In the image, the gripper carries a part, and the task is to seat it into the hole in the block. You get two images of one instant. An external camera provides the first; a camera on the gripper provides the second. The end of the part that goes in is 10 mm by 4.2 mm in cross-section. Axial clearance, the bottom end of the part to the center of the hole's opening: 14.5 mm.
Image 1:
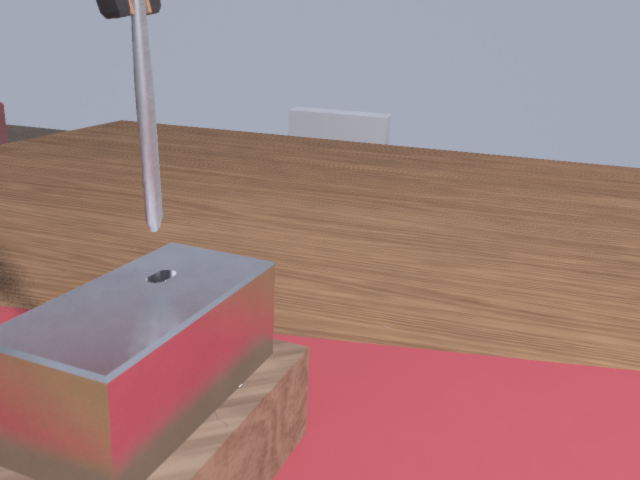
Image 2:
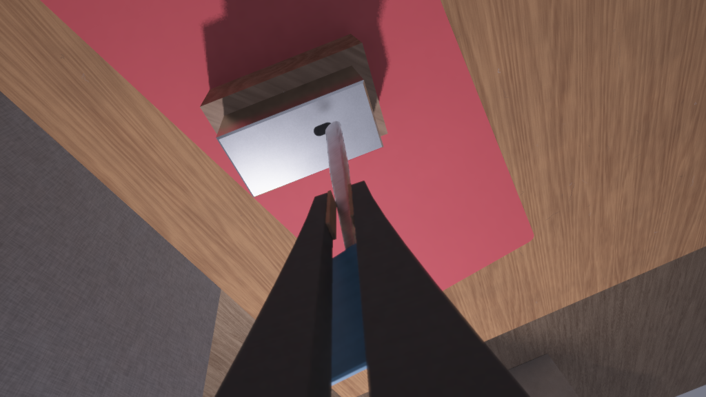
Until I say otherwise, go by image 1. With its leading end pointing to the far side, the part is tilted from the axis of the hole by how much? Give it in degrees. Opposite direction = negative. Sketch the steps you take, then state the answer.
If it were straight, the part would be seen about 72° from end-on
It's seen about 67° from end-on
Its tail end leans 72 - 67 = 5° to the near side, so its leading end points to the far side
=> 5
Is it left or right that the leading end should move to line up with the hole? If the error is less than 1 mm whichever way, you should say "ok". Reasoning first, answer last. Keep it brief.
Leading end at (155, 228), hole at (161, 276)
Gap along the axis ≈ 14.5 mm
Pushed straight in, it lands at (156, 267)
Its miss has a component of 4.4 px left
Scale that way ≈ 2.94 px/mm
Offset = 4.4 / 2.94 = 1.5 mm
=> Right
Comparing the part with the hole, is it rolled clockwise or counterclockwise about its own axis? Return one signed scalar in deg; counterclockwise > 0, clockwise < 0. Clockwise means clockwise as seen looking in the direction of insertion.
20
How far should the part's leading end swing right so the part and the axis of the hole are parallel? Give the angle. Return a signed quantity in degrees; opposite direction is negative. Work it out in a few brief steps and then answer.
Leading end at (155, 228)
50 mm back along its center line: (144, 84)
If it were straight, that would be at (149, 82)
The difference has a component of 5.2 px left
At about 3.23 px/mm, that's 5.2 / 3.23 = 1.6 mm
Its tail end leans asin(1.6 / 50) = 2° that way, so its leading end points right
=> -2
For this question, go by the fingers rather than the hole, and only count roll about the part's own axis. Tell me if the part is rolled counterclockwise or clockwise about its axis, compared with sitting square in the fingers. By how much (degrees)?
20° counterclockwise
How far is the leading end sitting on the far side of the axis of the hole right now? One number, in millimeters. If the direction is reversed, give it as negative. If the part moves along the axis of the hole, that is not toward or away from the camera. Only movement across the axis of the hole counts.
8.9
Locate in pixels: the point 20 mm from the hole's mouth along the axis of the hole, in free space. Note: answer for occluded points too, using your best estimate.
(159, 220)
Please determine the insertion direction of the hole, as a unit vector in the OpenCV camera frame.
[-0.05, 0.95, 0.32]
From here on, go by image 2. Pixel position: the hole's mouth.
(323, 129)
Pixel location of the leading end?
(332, 124)
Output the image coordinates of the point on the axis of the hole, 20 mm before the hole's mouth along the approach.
(327, 142)
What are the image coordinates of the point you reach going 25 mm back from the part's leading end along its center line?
(335, 145)
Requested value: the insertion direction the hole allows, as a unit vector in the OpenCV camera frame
[-0.19, -0.55, 0.82]
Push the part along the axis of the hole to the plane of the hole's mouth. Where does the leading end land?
(329, 116)
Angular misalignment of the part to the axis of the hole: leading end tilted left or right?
Right
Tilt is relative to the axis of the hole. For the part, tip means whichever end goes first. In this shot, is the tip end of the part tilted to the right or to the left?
It's tilted to the right.
